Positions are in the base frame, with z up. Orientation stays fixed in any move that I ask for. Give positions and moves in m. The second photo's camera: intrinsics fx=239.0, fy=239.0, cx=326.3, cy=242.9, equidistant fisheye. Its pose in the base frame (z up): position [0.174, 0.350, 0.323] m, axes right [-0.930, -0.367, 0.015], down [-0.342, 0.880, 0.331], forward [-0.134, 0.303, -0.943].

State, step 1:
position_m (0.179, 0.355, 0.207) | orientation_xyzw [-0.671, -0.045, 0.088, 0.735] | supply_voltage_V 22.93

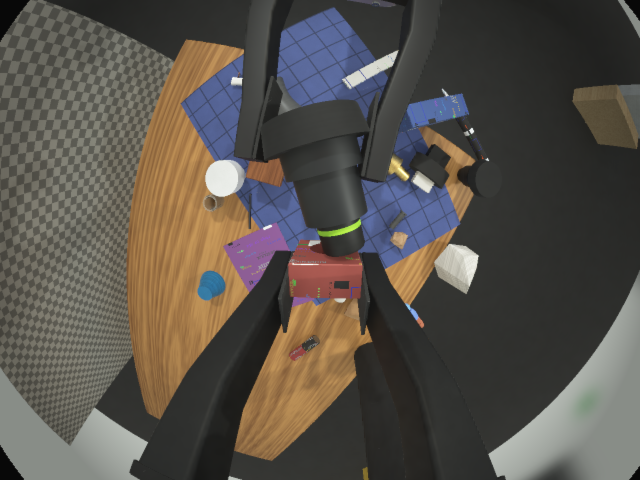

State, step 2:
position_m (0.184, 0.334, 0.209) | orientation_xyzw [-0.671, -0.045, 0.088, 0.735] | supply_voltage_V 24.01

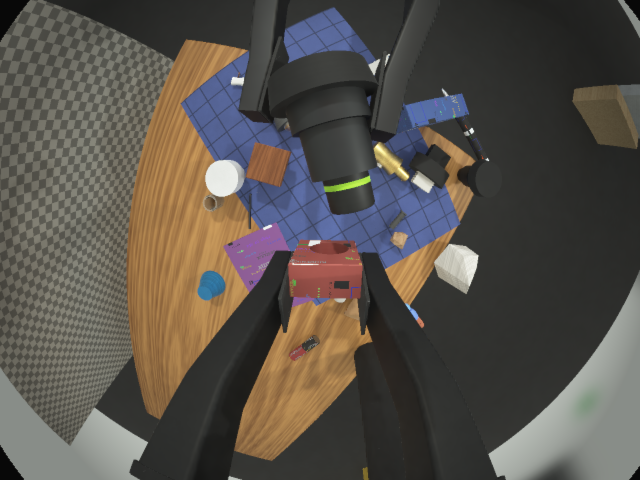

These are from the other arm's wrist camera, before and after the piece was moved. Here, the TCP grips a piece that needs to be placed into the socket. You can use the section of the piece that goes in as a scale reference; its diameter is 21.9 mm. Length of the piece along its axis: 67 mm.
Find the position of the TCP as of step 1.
(0.179, 0.355, 0.207)

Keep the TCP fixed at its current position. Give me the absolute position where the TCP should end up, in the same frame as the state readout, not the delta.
(0.184, 0.334, 0.209)
